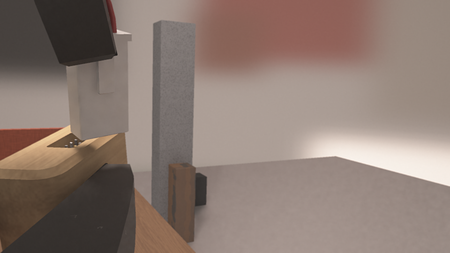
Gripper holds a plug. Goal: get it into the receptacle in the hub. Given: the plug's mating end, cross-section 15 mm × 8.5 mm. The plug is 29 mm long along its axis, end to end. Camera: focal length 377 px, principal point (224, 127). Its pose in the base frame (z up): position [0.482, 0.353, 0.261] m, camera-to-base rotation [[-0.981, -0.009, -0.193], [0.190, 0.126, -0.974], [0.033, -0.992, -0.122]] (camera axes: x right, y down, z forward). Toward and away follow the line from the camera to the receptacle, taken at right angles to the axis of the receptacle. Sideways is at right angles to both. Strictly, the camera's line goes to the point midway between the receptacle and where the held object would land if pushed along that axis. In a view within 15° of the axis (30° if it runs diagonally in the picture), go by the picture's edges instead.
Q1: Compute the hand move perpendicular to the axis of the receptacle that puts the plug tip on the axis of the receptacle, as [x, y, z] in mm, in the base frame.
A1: [9.4, -5.9, 0.2]
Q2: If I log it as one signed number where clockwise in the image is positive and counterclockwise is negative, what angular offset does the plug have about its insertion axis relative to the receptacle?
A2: 42°
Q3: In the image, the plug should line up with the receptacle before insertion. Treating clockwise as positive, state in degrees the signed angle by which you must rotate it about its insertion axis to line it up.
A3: -42°
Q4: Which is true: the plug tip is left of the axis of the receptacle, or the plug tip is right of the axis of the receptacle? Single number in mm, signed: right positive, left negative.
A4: +8
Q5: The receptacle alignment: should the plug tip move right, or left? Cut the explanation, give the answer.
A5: Left
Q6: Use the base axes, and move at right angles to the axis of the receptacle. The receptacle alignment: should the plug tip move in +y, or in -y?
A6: -y
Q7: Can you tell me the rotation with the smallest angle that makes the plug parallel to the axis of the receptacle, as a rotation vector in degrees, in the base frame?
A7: [5, 4, -1]
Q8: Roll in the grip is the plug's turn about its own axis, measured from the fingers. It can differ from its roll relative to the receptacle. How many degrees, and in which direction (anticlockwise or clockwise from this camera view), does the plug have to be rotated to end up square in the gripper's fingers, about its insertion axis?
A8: 28°, clockwise
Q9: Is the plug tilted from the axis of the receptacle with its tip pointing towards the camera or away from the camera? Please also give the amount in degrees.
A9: 6 deg away
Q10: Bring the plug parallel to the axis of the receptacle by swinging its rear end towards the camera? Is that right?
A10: No
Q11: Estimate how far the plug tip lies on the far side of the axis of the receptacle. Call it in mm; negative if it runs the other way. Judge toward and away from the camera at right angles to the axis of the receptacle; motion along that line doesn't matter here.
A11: -7
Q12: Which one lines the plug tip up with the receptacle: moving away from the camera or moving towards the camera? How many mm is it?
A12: 7 mm away
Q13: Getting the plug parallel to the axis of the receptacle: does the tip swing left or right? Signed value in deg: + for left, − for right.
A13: -3
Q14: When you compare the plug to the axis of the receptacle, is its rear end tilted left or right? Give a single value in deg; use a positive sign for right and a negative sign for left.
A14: +3
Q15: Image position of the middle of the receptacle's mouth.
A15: (72, 139)
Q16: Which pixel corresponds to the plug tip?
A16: (100, 131)
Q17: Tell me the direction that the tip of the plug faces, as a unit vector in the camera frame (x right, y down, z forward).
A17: [-0.08, 0.94, 0.35]
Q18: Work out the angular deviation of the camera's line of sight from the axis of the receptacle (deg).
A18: 74
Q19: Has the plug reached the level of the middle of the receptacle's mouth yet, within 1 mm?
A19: No
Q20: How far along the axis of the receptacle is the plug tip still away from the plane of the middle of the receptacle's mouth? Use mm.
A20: 4 mm
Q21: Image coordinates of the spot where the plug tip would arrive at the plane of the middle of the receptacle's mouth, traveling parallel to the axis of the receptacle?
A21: (101, 143)
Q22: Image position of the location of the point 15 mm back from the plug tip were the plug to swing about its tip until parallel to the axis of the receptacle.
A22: (95, 82)
